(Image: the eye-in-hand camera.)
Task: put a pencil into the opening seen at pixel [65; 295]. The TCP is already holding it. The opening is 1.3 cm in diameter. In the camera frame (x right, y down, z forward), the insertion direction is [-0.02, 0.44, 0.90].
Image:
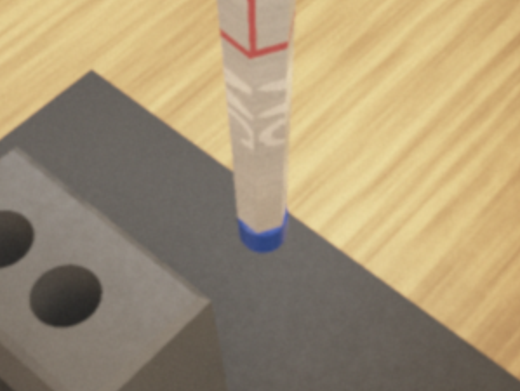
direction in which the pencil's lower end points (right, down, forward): [-0.04, 0.25, 0.97]
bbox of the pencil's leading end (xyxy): [244, 215, 281, 249]

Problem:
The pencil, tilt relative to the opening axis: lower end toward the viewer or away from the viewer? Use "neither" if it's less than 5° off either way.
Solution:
away

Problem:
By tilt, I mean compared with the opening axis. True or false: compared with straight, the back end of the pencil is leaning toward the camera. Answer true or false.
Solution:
true
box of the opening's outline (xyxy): [29, 264, 102, 327]
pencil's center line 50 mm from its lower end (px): [258, 63]
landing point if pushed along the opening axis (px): [265, 272]
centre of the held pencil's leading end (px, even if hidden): [263, 232]
